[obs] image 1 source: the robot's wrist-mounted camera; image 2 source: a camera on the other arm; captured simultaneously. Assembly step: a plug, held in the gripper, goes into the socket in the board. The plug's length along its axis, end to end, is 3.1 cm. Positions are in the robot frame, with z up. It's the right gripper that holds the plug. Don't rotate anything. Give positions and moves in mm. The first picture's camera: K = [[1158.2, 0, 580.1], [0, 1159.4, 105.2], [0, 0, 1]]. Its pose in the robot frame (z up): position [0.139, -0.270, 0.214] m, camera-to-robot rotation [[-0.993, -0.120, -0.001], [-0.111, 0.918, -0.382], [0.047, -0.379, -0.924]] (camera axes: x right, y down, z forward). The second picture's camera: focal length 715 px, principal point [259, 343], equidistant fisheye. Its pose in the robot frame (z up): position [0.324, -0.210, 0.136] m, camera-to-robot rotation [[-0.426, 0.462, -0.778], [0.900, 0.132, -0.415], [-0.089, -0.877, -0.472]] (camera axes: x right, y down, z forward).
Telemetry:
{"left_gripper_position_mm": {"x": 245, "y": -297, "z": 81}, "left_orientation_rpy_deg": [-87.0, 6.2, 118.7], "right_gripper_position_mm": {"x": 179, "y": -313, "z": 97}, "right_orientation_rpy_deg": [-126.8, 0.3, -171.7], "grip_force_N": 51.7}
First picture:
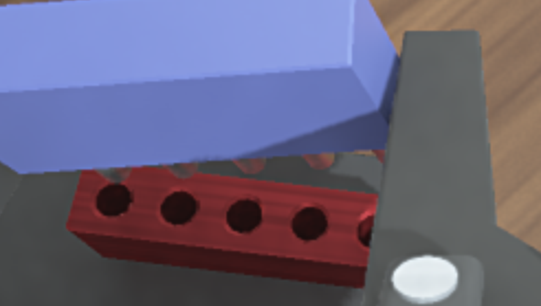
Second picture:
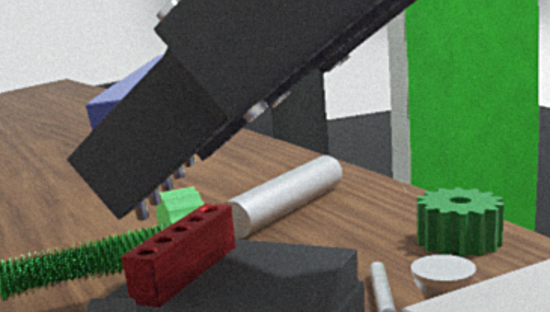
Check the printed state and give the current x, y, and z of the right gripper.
{"x": 179, "y": -313, "z": 97}
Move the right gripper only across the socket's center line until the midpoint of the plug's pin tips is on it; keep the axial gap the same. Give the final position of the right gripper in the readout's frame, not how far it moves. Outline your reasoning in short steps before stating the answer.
Now at {"x": 179, "y": -313, "z": 97}
Move by {"x": 2, "y": 4, "z": 0}
x: 179 + 2 = 181
y: -313 + 4 = -309
z: 97 + 0 = 97
=> {"x": 181, "y": -309, "z": 97}
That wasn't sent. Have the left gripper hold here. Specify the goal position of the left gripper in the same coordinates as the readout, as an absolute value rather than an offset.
{"x": 245, "y": -297, "z": 81}
